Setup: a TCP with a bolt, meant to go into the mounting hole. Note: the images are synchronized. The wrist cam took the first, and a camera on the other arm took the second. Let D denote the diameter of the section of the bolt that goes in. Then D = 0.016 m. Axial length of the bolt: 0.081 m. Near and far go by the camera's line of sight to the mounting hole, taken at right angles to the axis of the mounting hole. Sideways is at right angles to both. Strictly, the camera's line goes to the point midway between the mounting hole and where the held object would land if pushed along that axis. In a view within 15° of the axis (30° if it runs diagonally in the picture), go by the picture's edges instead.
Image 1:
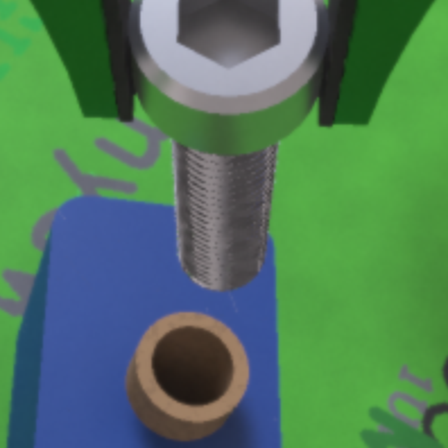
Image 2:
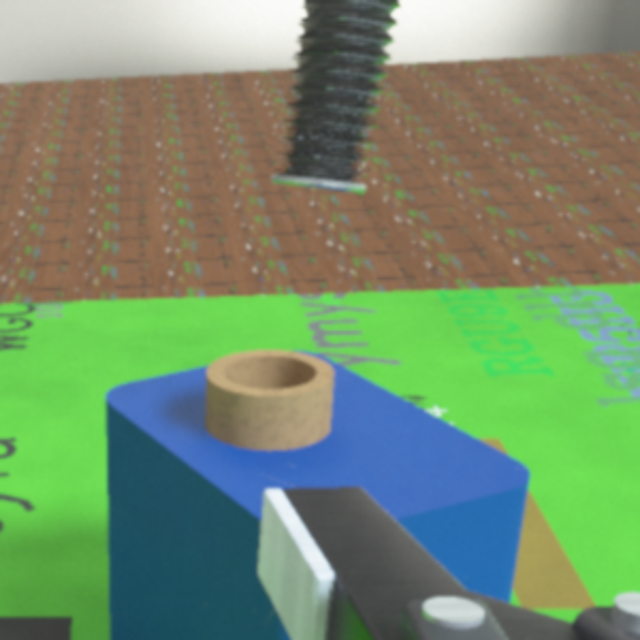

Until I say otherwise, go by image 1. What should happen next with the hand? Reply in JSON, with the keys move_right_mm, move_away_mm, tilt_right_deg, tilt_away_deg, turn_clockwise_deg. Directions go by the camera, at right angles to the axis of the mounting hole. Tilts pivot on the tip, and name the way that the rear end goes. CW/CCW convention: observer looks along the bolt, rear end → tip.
{"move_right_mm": 5.8, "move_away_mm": -5.1, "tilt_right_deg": 9, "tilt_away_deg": 14, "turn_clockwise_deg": 0}
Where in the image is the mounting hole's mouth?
[193, 365]
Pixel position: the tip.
[222, 250]
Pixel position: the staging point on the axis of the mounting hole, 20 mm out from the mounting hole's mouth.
[218, 322]
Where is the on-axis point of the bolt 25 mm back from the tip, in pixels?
[223, 196]
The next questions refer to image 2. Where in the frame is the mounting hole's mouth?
[269, 372]
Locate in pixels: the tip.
[317, 187]
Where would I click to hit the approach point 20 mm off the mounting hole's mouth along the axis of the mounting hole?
[274, 263]
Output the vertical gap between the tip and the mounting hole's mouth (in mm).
34.0 mm
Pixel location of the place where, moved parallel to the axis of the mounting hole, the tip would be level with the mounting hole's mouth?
[305, 381]
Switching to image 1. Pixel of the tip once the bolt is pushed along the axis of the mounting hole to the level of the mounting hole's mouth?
[179, 330]
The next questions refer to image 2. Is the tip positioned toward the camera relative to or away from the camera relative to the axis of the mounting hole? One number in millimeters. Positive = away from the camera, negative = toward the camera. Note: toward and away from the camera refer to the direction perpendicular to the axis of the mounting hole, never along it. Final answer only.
-4.4
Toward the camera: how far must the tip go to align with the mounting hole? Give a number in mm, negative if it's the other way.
-4.4
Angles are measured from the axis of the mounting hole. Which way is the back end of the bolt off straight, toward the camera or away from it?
Away from the camera, by 15°.
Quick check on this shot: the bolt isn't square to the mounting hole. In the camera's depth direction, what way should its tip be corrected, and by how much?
Away from the camera, 15°
